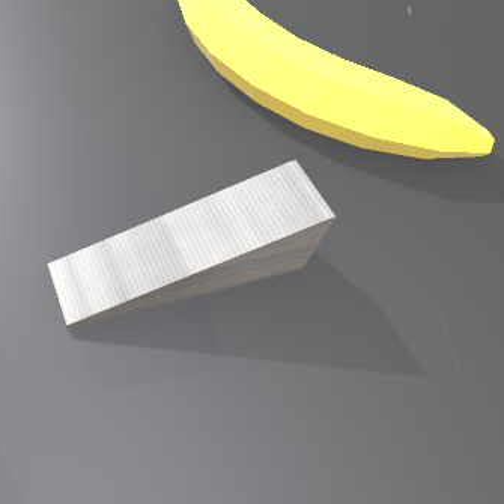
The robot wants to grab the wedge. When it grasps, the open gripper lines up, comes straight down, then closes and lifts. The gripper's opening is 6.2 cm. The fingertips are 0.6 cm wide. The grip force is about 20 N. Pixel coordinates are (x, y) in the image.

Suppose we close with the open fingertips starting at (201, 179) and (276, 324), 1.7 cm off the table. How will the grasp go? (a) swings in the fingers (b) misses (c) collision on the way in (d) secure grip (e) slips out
d
